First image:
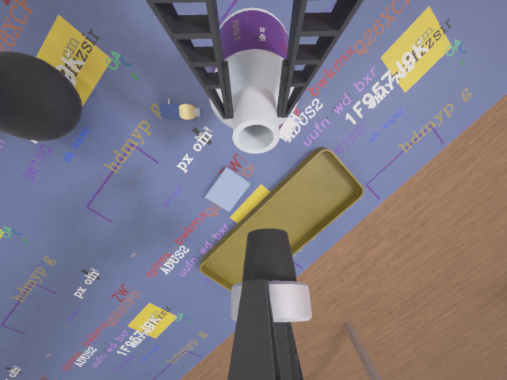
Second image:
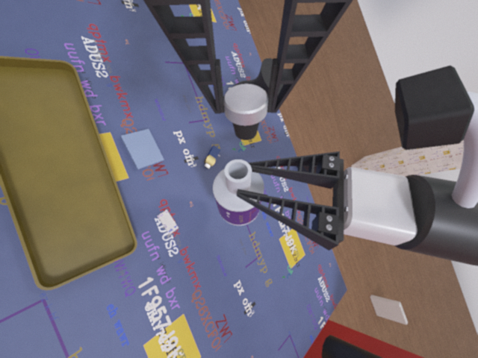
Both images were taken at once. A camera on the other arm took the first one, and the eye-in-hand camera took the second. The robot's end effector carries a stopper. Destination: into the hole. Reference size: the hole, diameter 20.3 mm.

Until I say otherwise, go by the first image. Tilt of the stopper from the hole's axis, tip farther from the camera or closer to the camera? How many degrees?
closer, 1.7°
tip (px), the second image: (245, 131)
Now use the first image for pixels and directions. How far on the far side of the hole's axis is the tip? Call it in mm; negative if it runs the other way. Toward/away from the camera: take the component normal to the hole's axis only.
-7.4
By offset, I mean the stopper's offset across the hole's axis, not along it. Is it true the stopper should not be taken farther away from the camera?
No
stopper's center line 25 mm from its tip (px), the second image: (245, 102)
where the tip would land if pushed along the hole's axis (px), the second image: (244, 174)
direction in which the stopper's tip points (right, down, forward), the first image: [-0.01, -0.88, 0.48]
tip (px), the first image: (267, 234)
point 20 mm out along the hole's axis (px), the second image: (237, 159)
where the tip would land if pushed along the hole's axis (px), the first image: (260, 128)
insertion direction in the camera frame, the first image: [-0.03, -0.86, 0.51]
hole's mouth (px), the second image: (238, 170)
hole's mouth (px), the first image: (256, 138)
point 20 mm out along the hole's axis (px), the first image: (257, 165)
